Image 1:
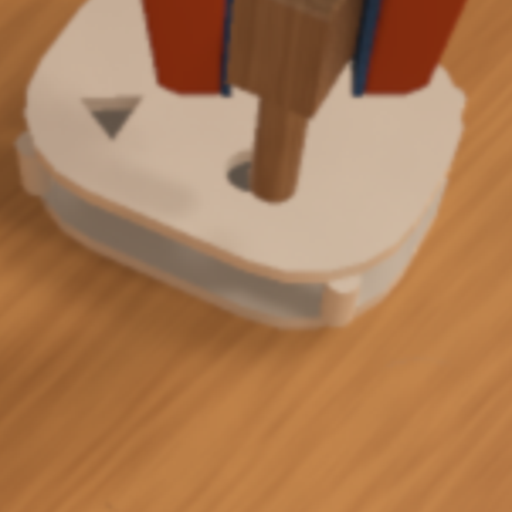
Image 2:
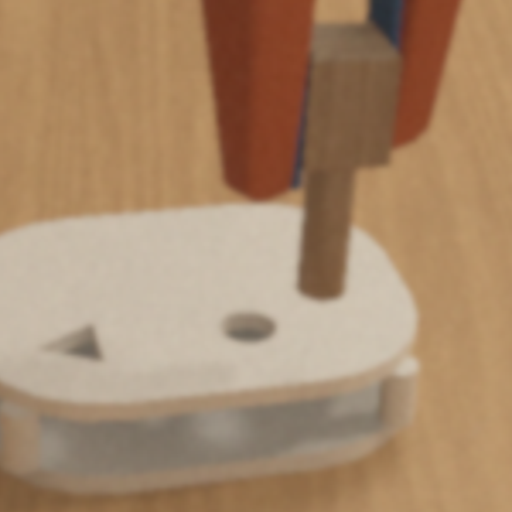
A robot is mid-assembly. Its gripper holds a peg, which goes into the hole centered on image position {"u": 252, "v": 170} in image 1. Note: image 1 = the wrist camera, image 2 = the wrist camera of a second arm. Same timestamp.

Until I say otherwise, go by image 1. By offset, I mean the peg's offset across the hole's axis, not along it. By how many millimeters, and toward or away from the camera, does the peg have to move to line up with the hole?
11.0 mm away from the camera.

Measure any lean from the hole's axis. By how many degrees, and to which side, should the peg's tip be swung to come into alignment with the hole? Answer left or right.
1.6 degrees, right

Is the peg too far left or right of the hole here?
right

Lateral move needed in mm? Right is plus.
-3.0 mm
